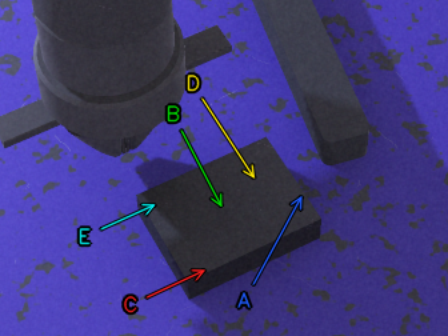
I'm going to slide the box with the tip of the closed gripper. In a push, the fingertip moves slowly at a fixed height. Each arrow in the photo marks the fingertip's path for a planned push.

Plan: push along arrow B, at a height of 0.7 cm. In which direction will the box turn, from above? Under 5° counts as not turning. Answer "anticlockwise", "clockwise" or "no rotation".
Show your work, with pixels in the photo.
The push goes from (181, 130) to (221, 205).
In the photo, it goes mostly down.
The center of mass is at (228, 216).
The push's line passes through the center of mass.
Pushing down, through the center of mass, slides it with almost no turn.
Answer: no rotation
